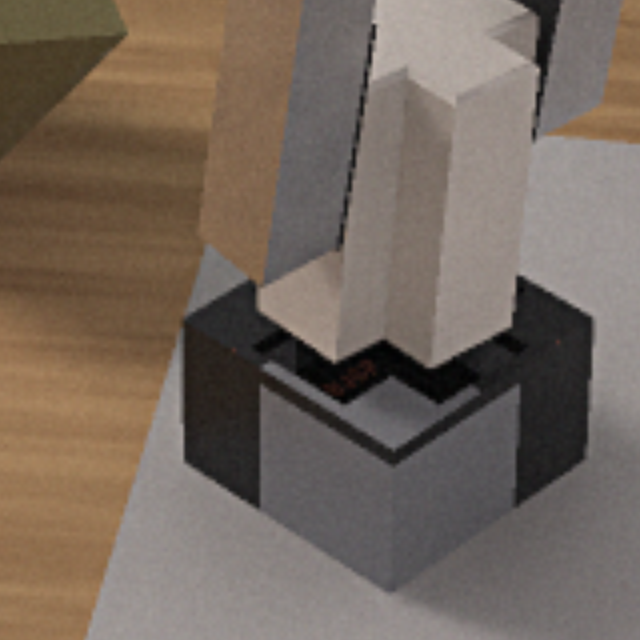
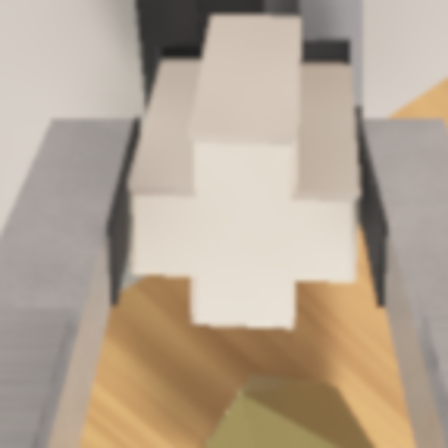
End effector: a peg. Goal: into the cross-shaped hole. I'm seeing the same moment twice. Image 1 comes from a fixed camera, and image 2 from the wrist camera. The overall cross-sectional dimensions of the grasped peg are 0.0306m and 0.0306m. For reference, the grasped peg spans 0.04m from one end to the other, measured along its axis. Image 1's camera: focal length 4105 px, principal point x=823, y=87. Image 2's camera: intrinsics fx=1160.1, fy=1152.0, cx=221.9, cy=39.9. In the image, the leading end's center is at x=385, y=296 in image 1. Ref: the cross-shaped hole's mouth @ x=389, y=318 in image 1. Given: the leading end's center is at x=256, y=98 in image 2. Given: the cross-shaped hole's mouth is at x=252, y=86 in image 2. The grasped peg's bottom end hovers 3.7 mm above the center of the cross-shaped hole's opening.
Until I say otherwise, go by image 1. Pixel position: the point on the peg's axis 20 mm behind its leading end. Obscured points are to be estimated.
x=397, y=165

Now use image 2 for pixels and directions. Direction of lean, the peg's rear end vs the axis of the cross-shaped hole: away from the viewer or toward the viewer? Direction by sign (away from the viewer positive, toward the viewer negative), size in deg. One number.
-1

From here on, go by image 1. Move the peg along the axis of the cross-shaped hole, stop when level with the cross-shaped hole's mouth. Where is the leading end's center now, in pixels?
x=385, y=319

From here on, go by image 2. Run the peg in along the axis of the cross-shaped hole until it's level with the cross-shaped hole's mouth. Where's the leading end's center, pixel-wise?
x=255, y=87

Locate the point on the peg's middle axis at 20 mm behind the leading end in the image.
x=250, y=160

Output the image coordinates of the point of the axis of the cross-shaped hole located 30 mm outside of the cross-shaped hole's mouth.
x=254, y=183

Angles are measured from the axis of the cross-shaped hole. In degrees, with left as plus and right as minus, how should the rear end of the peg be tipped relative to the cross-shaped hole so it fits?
-3°

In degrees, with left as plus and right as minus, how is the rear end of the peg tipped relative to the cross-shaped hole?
+3°

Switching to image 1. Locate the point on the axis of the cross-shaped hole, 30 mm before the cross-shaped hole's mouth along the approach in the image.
x=394, y=125

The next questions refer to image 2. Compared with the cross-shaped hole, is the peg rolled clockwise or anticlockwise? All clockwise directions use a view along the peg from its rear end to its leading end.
clockwise

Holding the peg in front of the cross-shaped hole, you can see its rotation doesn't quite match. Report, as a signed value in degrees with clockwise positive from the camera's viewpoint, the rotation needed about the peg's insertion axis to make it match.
-3 degrees

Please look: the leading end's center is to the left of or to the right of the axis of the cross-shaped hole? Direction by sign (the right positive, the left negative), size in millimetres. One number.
1

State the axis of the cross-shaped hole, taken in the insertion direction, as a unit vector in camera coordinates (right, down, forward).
[0.01, -0.43, 0.90]

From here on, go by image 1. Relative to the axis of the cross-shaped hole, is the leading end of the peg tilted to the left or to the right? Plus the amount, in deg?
left, 3°

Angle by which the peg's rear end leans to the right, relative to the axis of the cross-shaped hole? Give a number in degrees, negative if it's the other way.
3

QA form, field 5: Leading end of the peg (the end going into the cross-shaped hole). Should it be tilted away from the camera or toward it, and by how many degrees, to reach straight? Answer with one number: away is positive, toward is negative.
2°

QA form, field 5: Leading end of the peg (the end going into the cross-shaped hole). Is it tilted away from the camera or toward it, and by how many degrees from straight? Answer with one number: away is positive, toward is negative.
-2°
